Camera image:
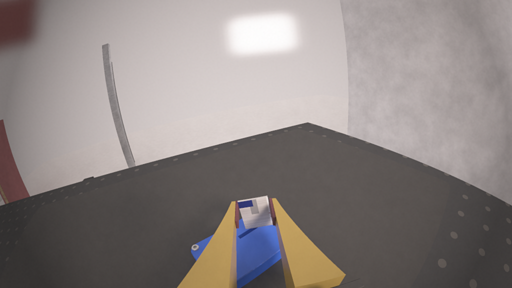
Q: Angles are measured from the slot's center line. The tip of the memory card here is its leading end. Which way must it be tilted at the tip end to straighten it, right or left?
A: left
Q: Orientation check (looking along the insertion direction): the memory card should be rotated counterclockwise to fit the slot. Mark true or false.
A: True
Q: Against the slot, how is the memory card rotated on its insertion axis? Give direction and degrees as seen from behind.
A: Clockwise 35.7°
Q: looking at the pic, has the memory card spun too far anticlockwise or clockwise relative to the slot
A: clockwise
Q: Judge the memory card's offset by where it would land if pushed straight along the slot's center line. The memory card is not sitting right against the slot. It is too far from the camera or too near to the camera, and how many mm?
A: Too near to the camera, by 2.3 mm.
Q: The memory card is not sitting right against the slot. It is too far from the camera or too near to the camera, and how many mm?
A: Too near to the camera, by 2.3 mm.
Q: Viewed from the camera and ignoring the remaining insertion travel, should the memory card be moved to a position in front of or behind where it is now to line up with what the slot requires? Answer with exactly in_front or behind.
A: behind
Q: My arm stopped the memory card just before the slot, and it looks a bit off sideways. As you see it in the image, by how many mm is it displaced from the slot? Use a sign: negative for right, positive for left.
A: -8.3 mm
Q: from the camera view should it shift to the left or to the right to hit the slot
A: to the left
